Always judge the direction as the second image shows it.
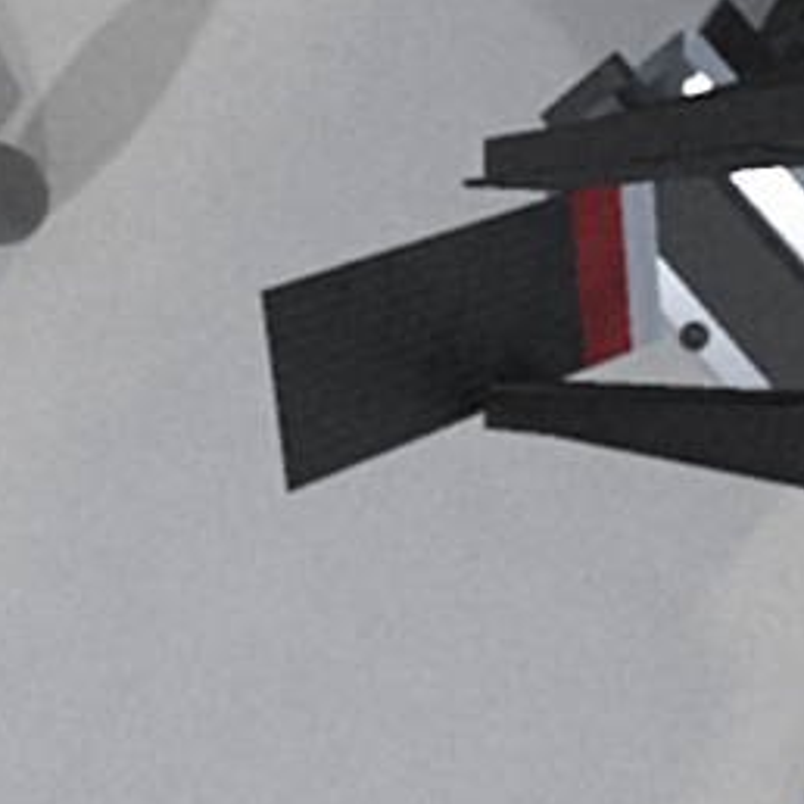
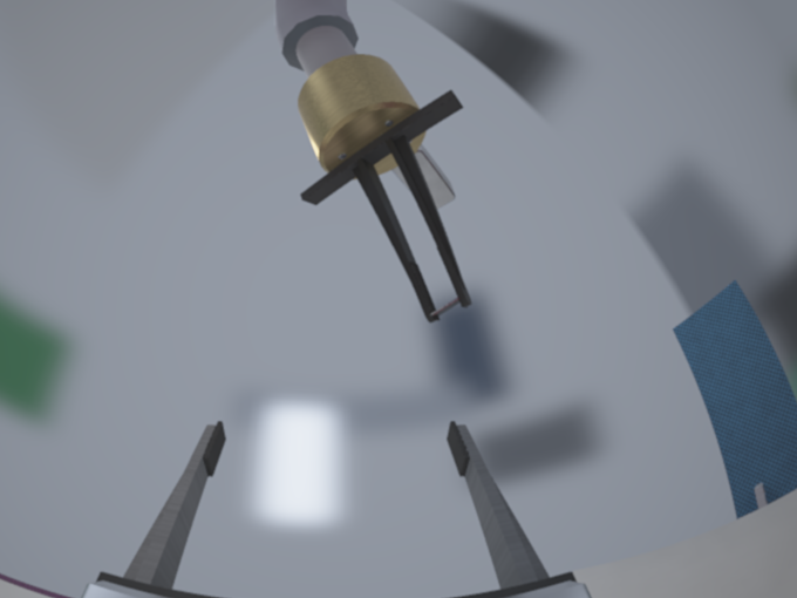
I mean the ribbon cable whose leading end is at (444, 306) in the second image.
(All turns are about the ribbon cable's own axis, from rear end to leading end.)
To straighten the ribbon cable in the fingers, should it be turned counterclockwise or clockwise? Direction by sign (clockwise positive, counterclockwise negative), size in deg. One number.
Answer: 8
